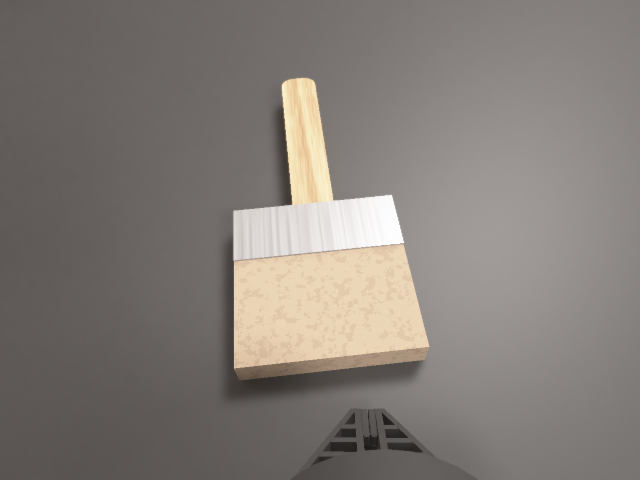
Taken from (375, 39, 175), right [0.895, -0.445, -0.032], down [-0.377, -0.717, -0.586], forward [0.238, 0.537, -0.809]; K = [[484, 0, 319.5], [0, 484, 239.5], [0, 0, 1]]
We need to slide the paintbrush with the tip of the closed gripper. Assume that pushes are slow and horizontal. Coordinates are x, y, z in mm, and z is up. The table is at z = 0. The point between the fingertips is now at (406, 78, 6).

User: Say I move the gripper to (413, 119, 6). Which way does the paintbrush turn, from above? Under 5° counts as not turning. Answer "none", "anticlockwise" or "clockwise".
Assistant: none

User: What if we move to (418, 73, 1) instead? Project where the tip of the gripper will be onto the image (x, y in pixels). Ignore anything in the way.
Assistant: (402, 415)

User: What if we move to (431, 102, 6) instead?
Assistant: (392, 326)
